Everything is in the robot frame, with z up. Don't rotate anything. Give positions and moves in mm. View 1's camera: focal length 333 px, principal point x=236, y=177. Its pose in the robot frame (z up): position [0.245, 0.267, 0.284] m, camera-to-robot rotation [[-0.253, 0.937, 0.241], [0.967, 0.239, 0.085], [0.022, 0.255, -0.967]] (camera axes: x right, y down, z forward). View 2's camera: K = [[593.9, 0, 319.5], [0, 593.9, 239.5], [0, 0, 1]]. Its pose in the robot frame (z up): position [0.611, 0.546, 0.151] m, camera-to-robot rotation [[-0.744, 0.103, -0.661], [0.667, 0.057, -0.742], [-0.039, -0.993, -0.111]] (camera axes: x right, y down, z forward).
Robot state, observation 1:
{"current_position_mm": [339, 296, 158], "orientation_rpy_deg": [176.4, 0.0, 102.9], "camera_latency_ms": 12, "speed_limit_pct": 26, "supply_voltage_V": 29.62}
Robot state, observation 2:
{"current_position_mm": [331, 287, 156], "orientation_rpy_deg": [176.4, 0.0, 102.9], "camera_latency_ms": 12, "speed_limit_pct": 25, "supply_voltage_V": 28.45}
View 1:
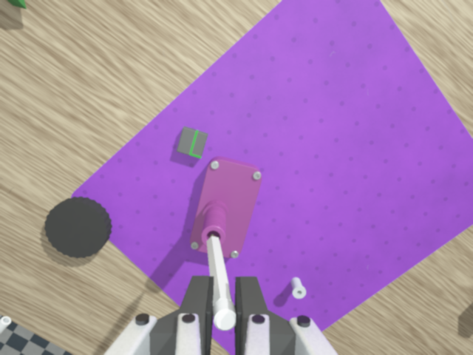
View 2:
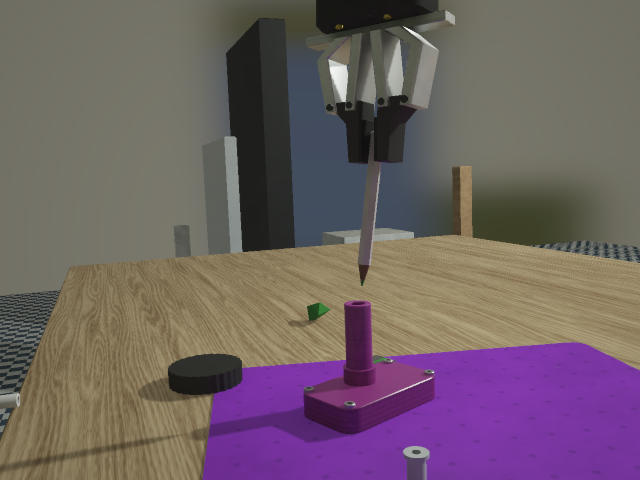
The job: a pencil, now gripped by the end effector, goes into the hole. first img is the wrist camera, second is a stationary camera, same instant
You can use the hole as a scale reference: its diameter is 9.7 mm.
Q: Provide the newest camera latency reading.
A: 12 ms

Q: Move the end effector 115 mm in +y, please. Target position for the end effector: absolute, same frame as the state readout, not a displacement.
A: [331, 402, 156]

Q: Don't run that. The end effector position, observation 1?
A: [339, 296, 158]
